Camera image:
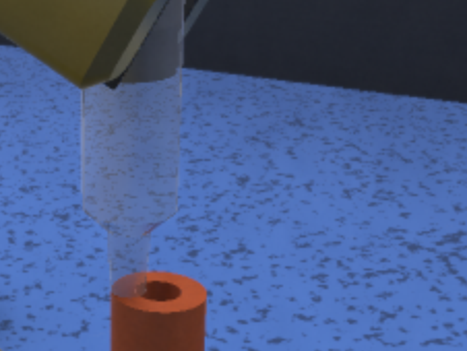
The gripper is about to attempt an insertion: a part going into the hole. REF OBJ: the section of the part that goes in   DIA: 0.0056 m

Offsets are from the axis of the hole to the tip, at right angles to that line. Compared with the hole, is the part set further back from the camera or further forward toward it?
Further forward

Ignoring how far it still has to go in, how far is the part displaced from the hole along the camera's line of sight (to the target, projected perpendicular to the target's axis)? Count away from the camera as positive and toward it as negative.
-1.2 mm

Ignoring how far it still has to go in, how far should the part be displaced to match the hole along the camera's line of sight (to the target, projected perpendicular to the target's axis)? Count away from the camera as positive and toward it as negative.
+1.2 mm

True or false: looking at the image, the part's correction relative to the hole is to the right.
True
